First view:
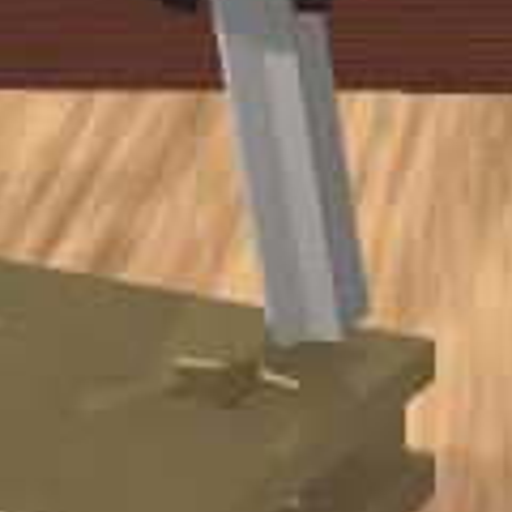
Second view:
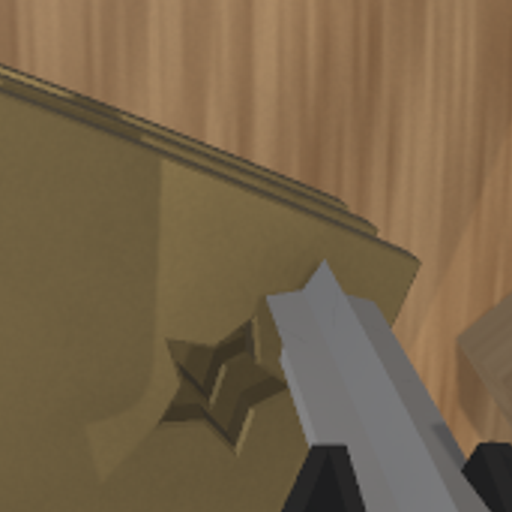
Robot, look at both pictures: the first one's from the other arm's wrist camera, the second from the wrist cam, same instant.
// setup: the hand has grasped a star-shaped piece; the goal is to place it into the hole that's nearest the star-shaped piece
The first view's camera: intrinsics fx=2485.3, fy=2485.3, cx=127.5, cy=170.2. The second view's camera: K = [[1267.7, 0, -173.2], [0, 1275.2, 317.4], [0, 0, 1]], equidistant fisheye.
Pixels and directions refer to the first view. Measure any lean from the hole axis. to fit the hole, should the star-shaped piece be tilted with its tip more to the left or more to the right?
left

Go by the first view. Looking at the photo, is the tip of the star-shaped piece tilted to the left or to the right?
To the right.

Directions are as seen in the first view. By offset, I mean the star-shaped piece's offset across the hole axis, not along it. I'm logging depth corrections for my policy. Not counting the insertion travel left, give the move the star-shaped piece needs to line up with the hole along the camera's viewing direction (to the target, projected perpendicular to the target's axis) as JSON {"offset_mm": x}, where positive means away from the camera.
{"offset_mm": -8.5}

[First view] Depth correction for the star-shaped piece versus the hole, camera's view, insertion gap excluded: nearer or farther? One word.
nearer

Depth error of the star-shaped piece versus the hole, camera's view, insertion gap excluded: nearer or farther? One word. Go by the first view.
farther

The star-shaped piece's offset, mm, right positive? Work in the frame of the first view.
12.2 mm

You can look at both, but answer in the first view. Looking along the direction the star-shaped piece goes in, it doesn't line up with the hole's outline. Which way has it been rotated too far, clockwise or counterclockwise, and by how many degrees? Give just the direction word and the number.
counterclockwise 20

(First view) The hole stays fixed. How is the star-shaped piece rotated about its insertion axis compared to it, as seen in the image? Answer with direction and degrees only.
counterclockwise 20 degrees

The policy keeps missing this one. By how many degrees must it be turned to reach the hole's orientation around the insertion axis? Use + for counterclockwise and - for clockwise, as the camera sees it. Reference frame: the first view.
-20°
